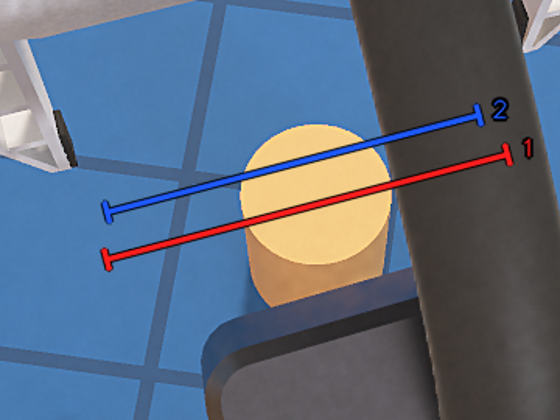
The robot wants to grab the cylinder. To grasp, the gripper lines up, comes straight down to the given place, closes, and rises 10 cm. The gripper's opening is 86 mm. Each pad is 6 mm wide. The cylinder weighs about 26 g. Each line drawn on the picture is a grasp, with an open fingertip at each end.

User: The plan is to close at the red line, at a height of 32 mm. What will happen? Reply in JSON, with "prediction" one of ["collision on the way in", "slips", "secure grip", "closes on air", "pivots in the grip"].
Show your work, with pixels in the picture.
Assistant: Open fingertips: [106, 259] and [507, 154]
Way in: clear.
The fingers overlap it by 8 mm from their tips.
Width at the pads: 29 mm
Once gripped, the pads press on it head-on.
Weight: about 26 g
Center of mass: [316, 228], 1 mm horizontally from the middle of where it's gripped
The pads can hold that.
Answer: {"prediction": "secure grip"}
